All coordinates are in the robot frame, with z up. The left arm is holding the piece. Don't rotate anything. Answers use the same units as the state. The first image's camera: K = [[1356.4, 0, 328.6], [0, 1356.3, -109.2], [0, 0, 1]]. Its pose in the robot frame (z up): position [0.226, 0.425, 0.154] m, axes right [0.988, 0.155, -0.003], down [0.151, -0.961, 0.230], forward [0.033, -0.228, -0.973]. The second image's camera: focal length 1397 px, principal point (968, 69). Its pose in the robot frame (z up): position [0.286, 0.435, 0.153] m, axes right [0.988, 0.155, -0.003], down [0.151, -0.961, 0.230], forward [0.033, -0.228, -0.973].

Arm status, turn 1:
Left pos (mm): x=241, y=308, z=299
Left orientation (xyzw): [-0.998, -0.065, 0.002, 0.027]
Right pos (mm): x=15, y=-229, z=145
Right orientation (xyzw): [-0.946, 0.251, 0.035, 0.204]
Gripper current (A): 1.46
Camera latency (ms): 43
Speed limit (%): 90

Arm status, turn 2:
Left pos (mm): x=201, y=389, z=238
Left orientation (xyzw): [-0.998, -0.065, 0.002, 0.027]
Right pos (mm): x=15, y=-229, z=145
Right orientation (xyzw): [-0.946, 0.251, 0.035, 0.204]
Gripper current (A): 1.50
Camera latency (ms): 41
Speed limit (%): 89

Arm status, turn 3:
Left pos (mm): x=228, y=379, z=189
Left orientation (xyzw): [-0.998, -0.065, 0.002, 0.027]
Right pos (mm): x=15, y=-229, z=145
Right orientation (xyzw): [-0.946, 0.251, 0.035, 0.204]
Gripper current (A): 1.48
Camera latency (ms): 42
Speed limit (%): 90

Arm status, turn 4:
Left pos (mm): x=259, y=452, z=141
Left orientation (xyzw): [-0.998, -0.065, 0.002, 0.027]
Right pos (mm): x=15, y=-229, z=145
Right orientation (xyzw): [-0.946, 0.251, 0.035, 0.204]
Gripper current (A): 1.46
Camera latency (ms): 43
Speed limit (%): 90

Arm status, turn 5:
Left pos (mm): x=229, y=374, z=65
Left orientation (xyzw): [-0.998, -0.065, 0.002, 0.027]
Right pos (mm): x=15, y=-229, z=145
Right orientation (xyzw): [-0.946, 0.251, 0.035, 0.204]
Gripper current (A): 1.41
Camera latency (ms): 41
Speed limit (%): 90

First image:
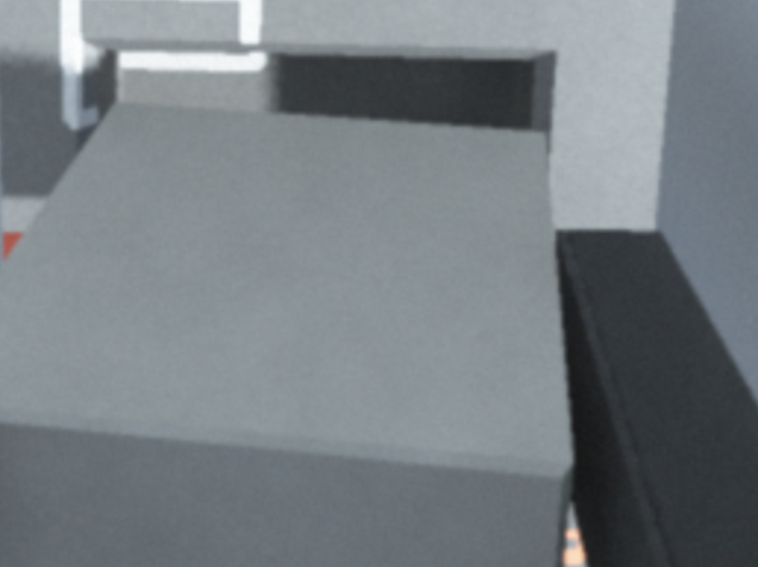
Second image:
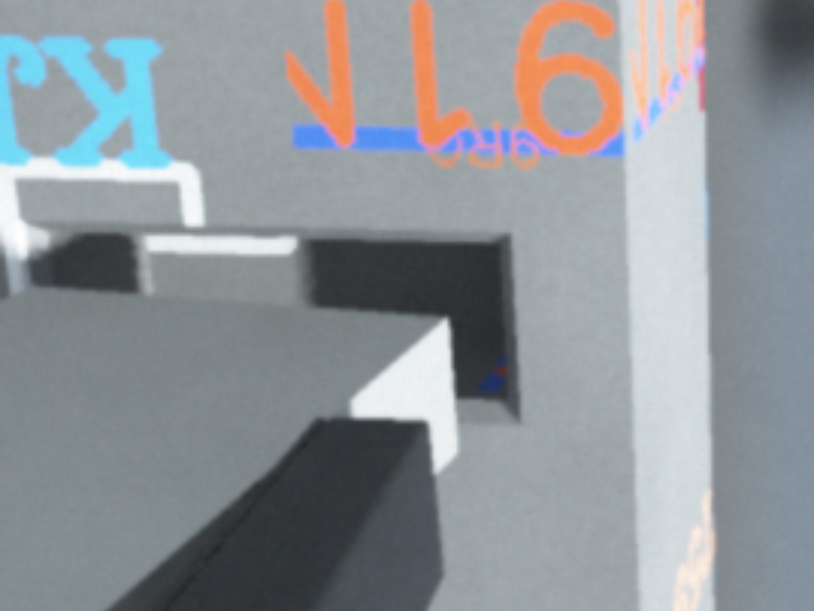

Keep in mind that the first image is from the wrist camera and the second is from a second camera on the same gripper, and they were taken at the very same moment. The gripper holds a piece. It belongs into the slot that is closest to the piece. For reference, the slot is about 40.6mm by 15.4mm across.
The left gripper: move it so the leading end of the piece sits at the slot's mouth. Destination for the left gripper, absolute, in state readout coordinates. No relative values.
x=228, y=375, z=58
